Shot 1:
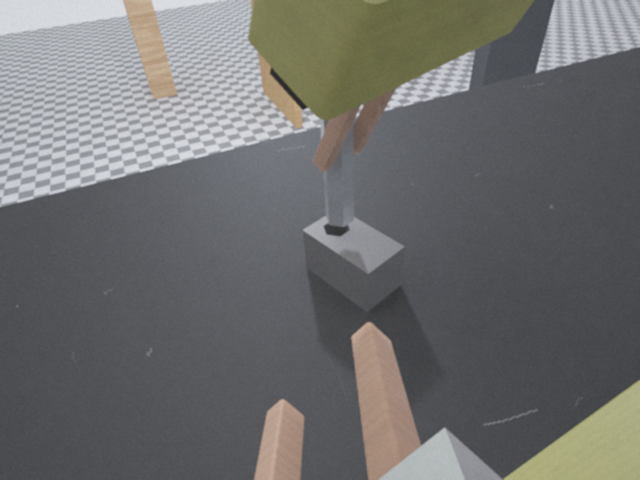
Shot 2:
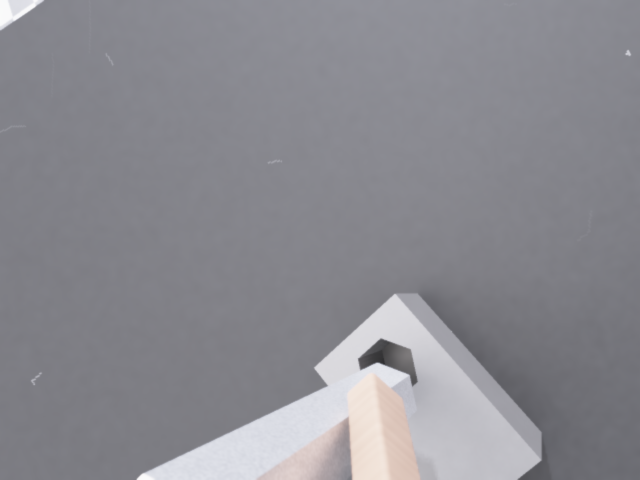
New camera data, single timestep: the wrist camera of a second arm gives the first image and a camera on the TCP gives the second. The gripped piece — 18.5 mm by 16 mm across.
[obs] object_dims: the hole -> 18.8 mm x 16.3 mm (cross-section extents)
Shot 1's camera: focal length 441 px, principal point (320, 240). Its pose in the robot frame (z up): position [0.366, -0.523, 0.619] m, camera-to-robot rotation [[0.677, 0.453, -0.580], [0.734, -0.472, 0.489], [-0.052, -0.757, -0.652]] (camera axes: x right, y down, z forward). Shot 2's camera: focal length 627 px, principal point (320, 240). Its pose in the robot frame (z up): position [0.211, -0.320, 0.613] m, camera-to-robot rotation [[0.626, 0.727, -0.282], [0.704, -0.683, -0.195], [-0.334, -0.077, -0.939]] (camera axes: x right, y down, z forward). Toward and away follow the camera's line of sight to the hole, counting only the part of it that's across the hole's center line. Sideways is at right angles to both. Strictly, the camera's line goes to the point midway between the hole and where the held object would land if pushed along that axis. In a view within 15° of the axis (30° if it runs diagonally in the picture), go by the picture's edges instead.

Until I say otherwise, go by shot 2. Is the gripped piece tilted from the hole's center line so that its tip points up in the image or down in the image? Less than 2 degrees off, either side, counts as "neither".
neither
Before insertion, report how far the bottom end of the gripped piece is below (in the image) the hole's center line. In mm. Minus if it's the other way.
5.9
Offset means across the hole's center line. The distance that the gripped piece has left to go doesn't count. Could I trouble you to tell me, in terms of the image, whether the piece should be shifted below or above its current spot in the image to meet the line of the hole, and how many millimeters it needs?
Above, 5.9 mm
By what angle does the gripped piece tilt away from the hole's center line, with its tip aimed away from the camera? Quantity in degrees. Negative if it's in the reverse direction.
-1
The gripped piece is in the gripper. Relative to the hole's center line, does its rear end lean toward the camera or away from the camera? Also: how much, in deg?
Away, 1 degree
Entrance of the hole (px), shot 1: (336, 228)
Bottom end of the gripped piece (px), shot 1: (339, 218)
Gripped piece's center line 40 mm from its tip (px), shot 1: (338, 163)
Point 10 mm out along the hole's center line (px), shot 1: (336, 216)
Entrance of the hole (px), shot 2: (387, 370)
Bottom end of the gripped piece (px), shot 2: (384, 397)
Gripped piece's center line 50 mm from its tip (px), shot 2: (322, 441)
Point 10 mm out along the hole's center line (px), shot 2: (378, 374)
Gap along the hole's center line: 12.6 mm
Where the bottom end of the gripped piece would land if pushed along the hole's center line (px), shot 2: (394, 390)
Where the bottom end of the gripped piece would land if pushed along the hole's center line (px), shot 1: (340, 233)
